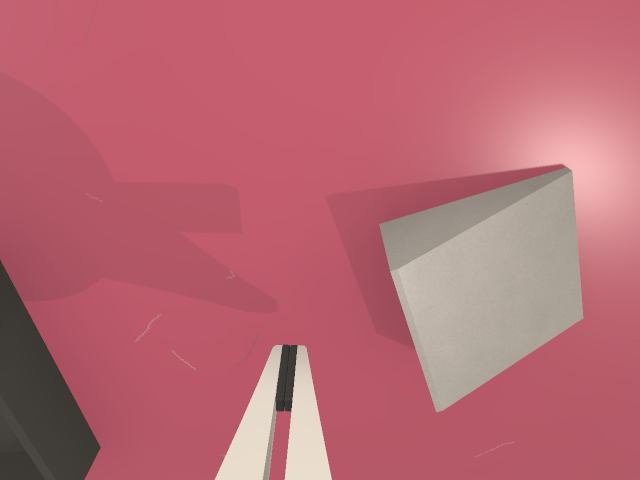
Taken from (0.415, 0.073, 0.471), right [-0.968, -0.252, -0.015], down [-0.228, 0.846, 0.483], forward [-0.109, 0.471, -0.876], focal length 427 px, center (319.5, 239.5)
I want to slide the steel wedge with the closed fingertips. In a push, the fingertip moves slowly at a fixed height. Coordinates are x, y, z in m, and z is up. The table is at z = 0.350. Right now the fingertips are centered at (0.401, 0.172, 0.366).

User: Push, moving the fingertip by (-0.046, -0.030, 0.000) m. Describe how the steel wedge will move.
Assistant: It slides along with almost no turn.

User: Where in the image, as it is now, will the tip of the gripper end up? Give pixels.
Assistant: (458, 308)

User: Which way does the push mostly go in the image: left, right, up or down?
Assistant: right

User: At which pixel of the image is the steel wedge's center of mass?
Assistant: (469, 293)

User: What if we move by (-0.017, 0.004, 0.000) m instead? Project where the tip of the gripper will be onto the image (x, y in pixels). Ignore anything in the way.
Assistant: (338, 368)

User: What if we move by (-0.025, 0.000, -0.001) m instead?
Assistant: (364, 363)

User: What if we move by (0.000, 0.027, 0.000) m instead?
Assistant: (273, 404)

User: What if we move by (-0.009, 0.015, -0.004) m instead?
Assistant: (307, 379)
